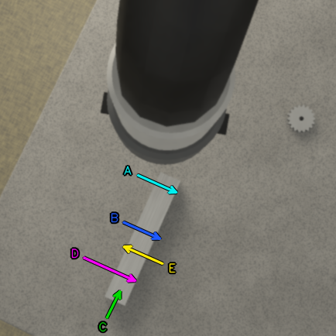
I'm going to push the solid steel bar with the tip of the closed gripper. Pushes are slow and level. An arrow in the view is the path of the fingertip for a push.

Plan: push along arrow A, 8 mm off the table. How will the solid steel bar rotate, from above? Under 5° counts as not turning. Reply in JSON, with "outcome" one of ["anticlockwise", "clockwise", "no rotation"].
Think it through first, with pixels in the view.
The push goes from [138, 175] to [176, 192].
In the view, it goes mostly right.
The center of mass is at [142, 237].
The push's line passes above the center of mass.
Pushing right, above the center of mass, turns it clockwise.
Answer: {"outcome": "clockwise"}
